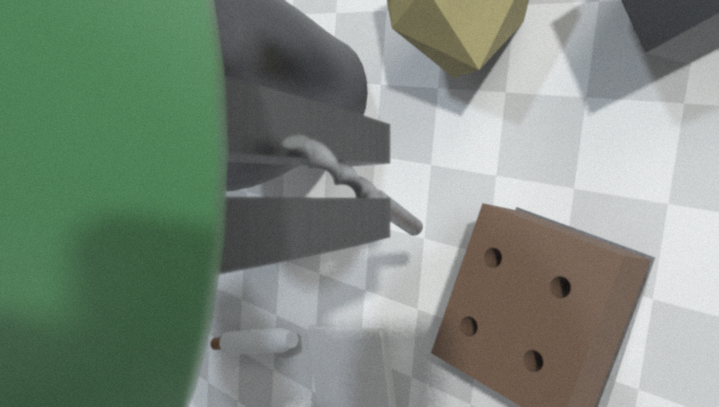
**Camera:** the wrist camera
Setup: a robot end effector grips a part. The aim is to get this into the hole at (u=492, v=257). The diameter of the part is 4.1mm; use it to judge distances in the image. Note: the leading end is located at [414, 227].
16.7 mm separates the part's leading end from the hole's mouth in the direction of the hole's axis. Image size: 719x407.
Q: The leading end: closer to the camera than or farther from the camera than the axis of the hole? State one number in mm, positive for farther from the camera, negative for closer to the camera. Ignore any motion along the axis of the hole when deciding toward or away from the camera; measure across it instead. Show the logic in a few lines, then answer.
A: Leading end at [414, 227], hole at [492, 257]
Gap along the axis ≈ 16.7 mm
Pushed straight in, it lands at [453, 232]
Its miss has a component of 41.8 px farther from the camera
Scale that way ≈ 3.55 px/mm
Offset = 41.8 / 3.55 = 11.8 mm
=> 11.8
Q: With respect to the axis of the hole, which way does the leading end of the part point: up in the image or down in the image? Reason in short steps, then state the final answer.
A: Leading end at [414, 227]
50 mm back along its center line: [332, 167]
If it were straight, that would be at [246, 206]
The difference has a component of 43.8 px up in the image
At about 6.0 px/mm, that's 43.8 / 6.0 = 7.3 mm
Its rear end leans asin(7.3 / 50) = 8° that way, so its leading end points down in the image
=> down
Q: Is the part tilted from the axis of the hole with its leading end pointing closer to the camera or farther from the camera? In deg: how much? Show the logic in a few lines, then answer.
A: Leading end at [414, 227]
50 mm back along its center line: [332, 167]
If it were straight, that would be at [246, 206]
The difference has a component of 66.3 px closer to the camera
At about 4.1 px/mm, that's 66.3 / 4.1 = 16.2 mm
Its rear end leans asin(16.2 / 50) = 19° that way, so its leading end points farther from the camera
=> 19° farther
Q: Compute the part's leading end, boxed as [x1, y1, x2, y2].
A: [408, 220, 421, 234]
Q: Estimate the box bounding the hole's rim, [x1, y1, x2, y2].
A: [483, 247, 502, 268]
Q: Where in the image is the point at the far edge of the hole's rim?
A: [483, 256]
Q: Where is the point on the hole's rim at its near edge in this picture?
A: [502, 258]
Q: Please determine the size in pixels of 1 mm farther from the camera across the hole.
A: 3.7
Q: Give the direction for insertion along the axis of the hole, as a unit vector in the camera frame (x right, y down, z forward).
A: [0.64, 0.10, 0.76]
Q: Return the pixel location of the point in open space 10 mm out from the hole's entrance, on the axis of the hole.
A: [471, 256]
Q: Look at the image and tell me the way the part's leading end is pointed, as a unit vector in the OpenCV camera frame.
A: [0.34, 0.22, 0.91]
